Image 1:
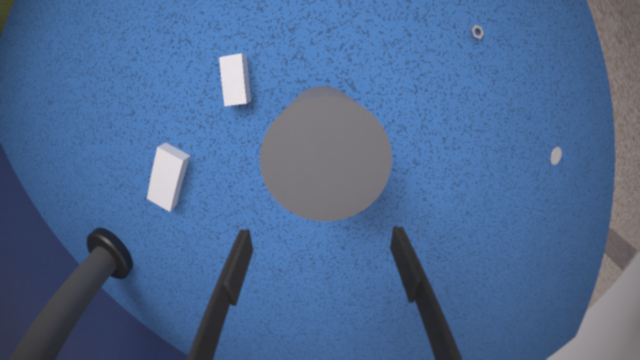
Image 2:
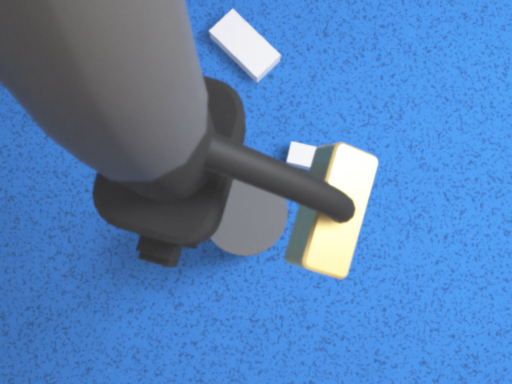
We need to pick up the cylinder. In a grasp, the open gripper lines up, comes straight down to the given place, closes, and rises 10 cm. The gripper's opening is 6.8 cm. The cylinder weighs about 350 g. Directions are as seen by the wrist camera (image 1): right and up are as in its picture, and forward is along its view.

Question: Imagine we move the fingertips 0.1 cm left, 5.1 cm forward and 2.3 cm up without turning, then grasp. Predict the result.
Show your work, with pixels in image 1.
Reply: Open fingertips: (268, 189) and (369, 187)
Their height above the table: 8.0 cm
Way in: clear.
The fingers overlap it by 3.8 cm from their tips.
They meet a corner or a slope.
That's too steep for friction to hold.
Answer: It slips out as the fingers close.

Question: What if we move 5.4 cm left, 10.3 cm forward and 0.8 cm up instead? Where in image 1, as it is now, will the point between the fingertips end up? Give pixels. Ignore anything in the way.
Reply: (259, 203)

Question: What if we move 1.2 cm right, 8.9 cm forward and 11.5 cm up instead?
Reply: (335, 79)

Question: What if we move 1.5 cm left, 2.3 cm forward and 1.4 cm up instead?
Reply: (294, 206)

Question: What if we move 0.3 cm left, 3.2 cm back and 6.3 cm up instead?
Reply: (314, 83)
